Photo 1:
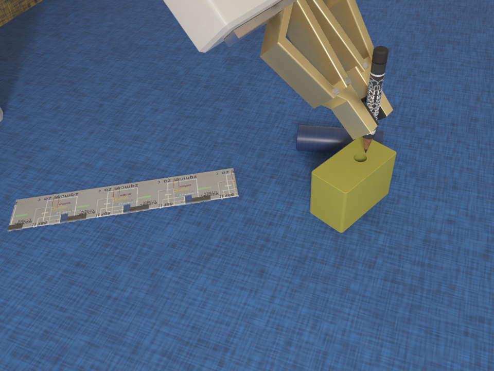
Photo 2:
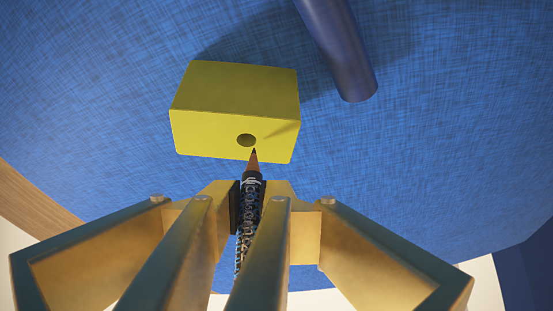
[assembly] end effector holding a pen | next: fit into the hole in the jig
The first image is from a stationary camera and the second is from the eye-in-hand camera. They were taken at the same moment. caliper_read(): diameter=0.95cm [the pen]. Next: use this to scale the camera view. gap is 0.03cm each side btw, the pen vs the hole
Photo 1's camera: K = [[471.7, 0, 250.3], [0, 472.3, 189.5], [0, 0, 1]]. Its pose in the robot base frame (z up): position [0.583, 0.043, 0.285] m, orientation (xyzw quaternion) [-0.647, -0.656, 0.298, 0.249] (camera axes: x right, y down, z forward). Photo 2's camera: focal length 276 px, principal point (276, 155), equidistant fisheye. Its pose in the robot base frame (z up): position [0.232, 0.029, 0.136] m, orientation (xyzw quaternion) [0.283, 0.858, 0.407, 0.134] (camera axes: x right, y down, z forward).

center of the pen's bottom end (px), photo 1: (365, 152)
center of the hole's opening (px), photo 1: (360, 157)
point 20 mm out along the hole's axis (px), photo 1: (363, 137)
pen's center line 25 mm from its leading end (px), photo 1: (369, 126)
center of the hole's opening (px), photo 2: (246, 140)
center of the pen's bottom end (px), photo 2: (254, 148)
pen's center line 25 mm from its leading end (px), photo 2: (251, 191)
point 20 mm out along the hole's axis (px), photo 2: (243, 172)
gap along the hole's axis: 3.5 mm
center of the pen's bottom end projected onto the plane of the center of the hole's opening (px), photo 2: (254, 143)
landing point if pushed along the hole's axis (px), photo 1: (365, 156)

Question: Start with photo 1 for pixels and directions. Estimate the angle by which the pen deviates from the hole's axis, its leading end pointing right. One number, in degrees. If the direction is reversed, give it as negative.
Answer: 0

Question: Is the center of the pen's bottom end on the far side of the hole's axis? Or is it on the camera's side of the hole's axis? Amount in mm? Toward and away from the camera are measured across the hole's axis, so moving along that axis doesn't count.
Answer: 2.7 mm to the far side

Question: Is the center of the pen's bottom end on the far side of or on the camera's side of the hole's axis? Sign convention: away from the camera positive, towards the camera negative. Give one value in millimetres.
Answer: 2.7

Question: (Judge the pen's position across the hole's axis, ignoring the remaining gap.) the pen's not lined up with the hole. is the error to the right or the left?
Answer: to the right

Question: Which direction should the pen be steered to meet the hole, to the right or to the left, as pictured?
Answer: It should be steered to the left.
